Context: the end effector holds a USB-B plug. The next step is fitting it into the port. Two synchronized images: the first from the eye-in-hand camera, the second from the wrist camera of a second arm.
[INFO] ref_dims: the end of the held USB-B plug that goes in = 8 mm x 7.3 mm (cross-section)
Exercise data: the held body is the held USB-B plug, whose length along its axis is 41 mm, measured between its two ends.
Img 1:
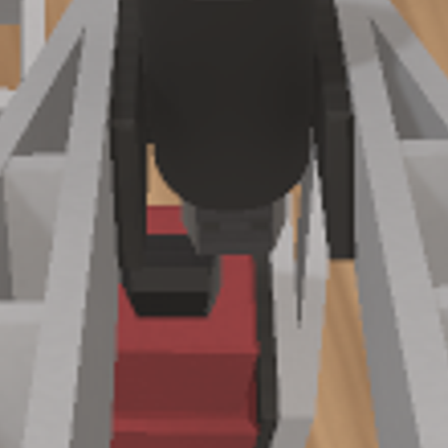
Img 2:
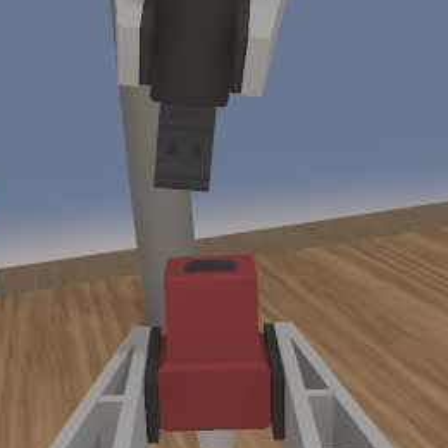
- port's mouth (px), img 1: [171, 275]
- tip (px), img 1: [234, 211]
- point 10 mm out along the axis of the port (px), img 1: [182, 220]
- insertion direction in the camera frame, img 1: [-0.08, 0.51, 0.86]
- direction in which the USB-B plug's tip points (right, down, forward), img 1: [0.05, 0.47, 0.88]
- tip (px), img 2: [181, 186]
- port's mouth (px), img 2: [210, 265]
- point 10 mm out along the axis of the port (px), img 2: [207, 200]
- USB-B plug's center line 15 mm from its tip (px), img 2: [190, 82]
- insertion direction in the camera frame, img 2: [0.05, 0.95, 0.31]
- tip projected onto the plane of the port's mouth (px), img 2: [184, 266]
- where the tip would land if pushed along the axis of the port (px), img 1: [218, 278]

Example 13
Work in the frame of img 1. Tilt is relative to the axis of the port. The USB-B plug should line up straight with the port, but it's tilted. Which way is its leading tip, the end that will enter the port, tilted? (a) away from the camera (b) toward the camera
a

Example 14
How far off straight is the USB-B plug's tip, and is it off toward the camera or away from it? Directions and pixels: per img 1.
4°, away from the camera

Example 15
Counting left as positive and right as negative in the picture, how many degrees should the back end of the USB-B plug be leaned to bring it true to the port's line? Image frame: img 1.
-6°

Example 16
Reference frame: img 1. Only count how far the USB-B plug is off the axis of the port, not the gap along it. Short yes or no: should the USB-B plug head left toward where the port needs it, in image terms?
Yes

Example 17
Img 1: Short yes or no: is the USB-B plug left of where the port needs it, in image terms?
No

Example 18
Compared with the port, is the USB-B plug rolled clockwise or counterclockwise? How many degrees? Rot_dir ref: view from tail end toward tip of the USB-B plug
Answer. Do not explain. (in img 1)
0°
